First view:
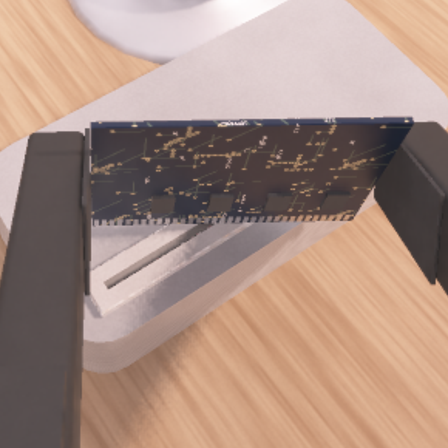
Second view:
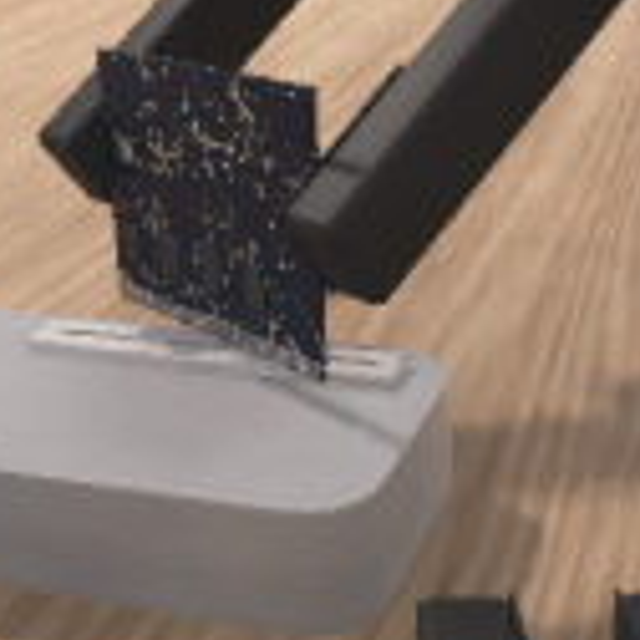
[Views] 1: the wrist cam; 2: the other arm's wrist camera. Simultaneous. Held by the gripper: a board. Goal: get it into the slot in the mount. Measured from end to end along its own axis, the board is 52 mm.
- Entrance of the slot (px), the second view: (212, 346)
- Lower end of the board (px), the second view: (215, 335)
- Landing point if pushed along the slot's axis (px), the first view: (222, 222)
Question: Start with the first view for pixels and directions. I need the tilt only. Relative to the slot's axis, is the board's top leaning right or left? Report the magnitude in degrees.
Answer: Right, 3°
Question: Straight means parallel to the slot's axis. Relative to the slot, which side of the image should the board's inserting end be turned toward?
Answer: Right
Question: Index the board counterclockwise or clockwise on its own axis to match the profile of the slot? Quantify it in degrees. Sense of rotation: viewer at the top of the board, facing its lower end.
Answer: Counterclockwise, 30°
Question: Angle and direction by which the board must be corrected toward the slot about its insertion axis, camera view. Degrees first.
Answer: 30° counterclockwise
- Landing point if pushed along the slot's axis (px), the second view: (216, 342)
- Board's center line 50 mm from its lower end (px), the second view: (196, 74)
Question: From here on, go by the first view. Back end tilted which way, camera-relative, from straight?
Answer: Toward the camera.
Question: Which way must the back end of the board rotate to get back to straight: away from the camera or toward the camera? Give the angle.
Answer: Away from the camera, 3°
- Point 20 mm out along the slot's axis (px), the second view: (202, 249)
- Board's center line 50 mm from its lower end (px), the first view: (252, 126)
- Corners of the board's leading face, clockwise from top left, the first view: (96, 220), (346, 215), (347, 220), (96, 226)
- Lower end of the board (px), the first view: (222, 220)
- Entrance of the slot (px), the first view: (217, 217)
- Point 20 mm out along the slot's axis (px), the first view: (223, 180)
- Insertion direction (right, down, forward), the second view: [0.04, 0.89, 0.46]
